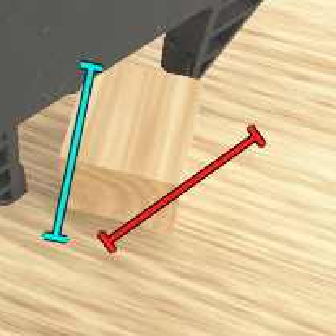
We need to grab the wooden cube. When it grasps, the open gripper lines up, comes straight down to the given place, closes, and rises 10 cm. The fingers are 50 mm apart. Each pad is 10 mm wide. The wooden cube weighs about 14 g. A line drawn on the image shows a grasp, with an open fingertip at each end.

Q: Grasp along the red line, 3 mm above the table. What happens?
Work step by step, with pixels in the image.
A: Open fingertips: (107, 242) and (256, 136)
Way in: clear.
The fingers overlap it by 26 mm from their tips.
They meet a corner or a slope.
That's too steep for friction to hold.
Answer: It slips out as the fingers close.
